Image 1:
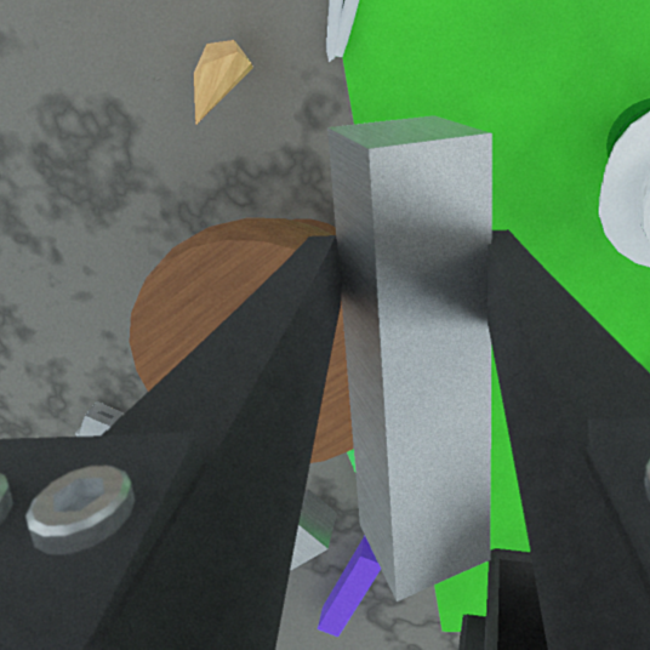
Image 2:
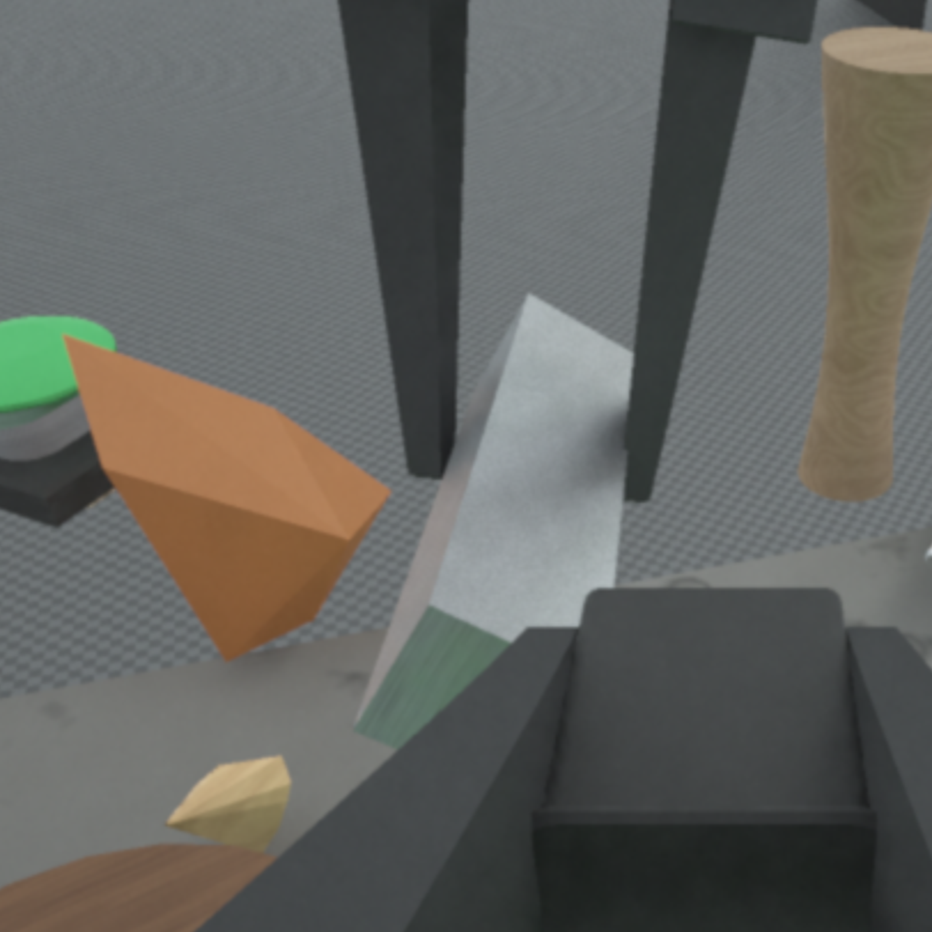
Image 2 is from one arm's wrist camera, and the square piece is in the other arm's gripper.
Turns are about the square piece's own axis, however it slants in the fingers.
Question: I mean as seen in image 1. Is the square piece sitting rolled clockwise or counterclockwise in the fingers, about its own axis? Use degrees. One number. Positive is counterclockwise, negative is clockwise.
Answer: 25
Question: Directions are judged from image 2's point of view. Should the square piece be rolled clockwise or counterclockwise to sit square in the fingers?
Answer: Counterclockwise
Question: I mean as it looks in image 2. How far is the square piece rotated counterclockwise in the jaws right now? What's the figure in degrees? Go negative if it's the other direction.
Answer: -25
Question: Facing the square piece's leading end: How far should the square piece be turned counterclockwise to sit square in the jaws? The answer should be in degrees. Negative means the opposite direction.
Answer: 25
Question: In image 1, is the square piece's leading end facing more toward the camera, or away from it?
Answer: Away
